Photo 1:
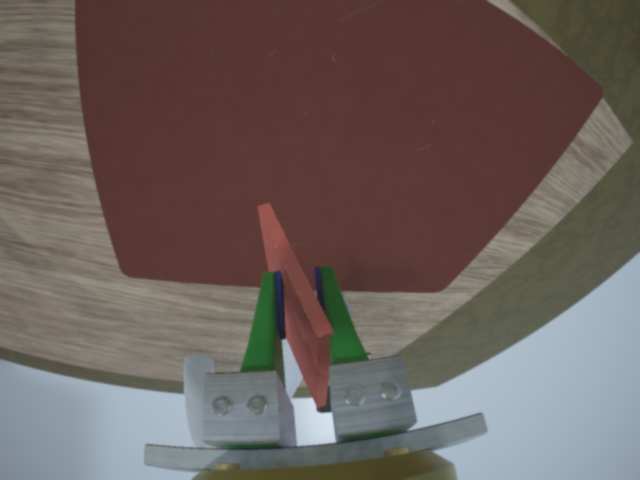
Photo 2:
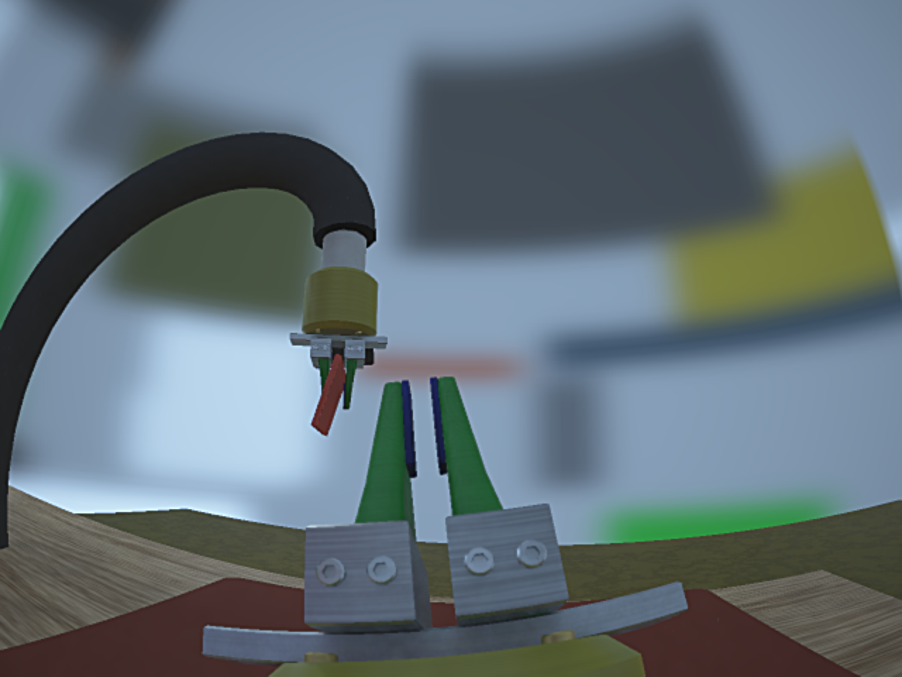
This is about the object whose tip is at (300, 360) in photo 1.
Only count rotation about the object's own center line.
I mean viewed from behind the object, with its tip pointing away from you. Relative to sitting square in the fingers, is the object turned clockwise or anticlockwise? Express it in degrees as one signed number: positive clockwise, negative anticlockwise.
-18
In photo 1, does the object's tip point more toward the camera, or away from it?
Away
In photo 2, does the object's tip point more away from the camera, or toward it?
Toward
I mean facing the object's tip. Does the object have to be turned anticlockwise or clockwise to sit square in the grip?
Anticlockwise
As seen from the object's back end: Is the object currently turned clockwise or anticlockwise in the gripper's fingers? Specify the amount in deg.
18° anticlockwise
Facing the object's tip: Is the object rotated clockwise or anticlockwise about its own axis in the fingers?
Clockwise
